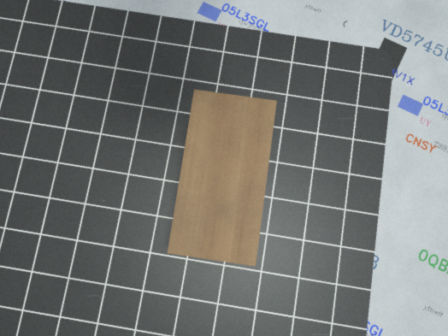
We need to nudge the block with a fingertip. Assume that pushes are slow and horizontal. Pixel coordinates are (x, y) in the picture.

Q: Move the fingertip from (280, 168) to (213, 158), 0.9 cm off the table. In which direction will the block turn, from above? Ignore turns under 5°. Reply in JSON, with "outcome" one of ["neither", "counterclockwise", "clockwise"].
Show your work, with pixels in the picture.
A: In the picture, it goes mostly left.
The center of mass is at (223, 182). Projected to the push's height, it's at (223, 187).
The push's line passes above the center of mass.
Pushing left, above the center of mass, turns it counterclockwise.
Answer: {"outcome": "counterclockwise"}
